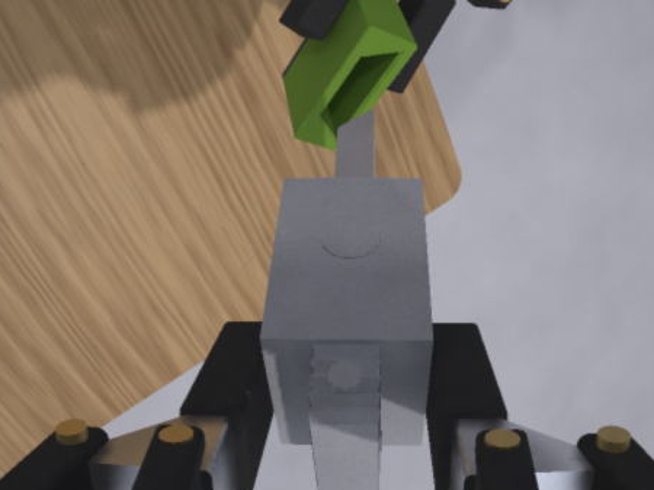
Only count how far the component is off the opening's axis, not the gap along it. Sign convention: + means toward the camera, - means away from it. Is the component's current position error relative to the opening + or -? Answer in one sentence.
The error is +.
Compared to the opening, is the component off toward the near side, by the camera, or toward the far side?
Toward the near side, 4.5 mm.
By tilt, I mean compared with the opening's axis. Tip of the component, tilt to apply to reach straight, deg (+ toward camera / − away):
10°
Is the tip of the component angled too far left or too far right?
Too far right
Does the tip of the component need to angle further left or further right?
Further left
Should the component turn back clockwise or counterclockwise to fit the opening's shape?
clockwise
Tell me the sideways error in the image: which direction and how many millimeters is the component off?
Left, 4.3 mm
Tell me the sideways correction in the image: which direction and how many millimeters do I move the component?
Right, 4.3 mm
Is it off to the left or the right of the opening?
left
